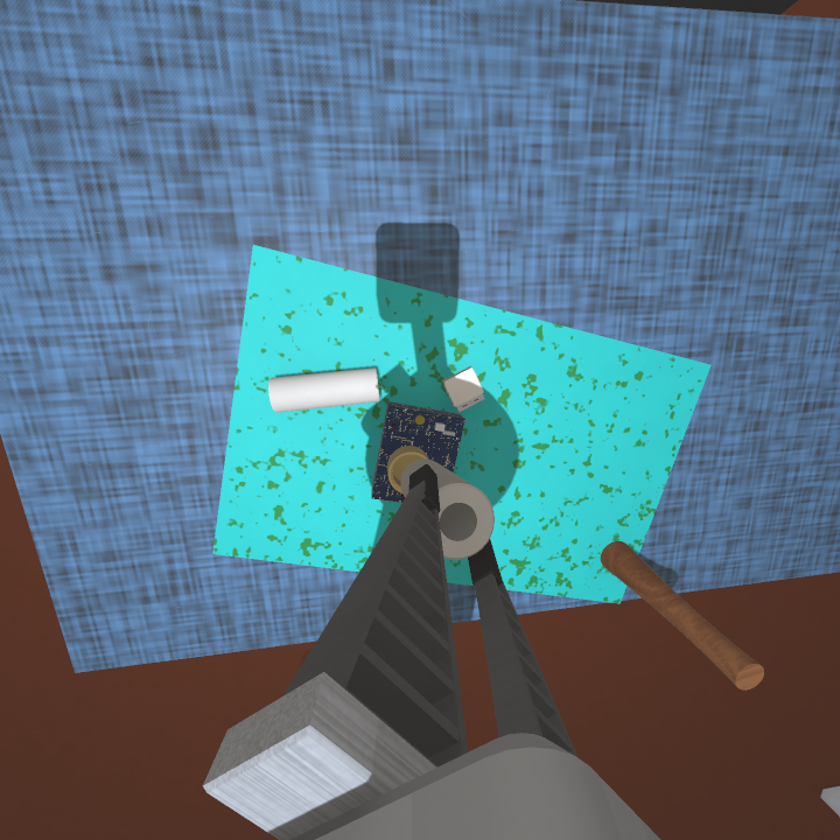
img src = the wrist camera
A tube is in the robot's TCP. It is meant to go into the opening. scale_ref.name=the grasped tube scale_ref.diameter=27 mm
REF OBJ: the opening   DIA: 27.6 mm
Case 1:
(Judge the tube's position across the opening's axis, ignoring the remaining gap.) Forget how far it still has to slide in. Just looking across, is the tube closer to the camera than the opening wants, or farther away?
closer

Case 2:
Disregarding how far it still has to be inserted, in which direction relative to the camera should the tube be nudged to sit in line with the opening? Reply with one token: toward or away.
away

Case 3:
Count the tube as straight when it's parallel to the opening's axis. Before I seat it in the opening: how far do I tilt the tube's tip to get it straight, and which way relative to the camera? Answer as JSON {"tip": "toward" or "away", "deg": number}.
{"tip": "toward", "deg": 12}

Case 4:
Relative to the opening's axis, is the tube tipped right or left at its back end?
right

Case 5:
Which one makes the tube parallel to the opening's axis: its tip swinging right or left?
right

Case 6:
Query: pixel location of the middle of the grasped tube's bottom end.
(424, 482)

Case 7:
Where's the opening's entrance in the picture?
(410, 473)

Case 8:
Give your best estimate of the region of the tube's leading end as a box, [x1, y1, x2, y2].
[400, 459, 447, 506]

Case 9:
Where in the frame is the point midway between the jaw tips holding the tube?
(451, 507)

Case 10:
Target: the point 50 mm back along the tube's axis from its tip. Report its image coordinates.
(441, 502)

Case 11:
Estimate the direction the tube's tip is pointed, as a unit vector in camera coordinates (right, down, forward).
[-0.14, 0.00, 0.99]

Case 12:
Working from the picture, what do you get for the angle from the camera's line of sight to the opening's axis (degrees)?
22°

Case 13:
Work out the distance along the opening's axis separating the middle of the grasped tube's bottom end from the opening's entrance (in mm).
73.2 mm

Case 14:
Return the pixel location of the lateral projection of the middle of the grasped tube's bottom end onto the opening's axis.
(423, 519)

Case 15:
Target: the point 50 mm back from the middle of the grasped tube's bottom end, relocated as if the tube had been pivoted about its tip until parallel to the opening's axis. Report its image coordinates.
(440, 527)

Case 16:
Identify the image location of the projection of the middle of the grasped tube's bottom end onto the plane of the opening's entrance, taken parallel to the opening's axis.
(411, 445)

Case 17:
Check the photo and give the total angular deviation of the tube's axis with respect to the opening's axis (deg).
13°
